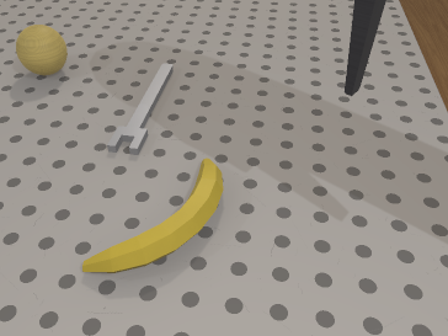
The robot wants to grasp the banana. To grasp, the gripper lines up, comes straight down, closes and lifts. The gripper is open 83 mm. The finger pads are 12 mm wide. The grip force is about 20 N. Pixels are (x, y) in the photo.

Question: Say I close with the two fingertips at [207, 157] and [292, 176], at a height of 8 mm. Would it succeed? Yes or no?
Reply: No
